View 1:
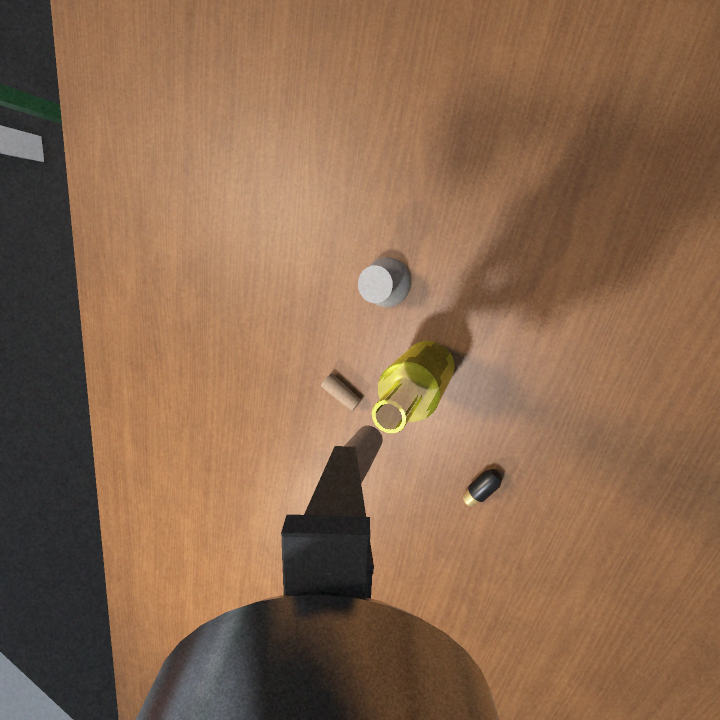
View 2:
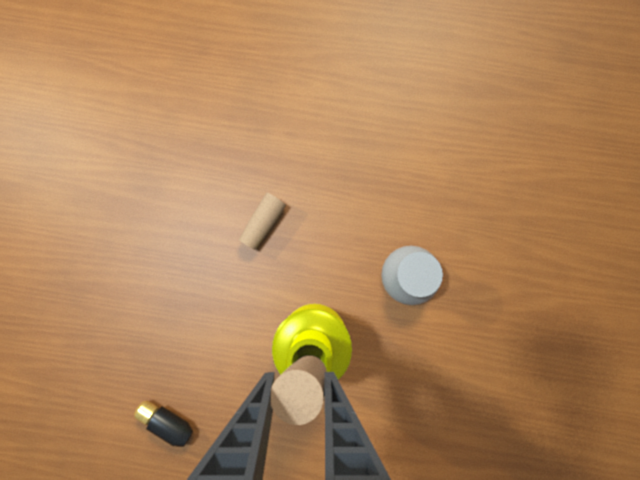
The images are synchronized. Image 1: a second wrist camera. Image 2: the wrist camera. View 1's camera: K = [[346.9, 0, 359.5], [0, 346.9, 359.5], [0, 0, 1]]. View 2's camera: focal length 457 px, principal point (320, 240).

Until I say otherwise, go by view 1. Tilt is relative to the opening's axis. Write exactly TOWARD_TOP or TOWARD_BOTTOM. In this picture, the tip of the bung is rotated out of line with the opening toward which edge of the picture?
TOWARD_TOP

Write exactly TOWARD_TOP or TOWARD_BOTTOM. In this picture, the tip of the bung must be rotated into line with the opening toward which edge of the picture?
TOWARD_BOTTOM

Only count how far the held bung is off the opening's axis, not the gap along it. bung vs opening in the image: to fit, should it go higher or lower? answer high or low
low

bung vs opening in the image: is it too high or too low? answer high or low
high
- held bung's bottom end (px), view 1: (370, 437)
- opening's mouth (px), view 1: (388, 416)
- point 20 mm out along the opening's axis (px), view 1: (378, 430)
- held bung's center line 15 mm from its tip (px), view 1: (359, 452)
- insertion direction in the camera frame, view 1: [0.38, -0.25, 0.89]
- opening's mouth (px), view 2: (309, 362)
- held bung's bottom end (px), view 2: (309, 373)
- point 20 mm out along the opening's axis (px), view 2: (308, 369)
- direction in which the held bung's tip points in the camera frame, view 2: [0.08, 0.10, 0.99]
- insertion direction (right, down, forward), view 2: [0.01, 0.10, 1.00]
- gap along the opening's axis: 32.0 mm
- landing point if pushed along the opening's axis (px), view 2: (311, 361)
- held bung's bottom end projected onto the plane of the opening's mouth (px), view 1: (387, 415)
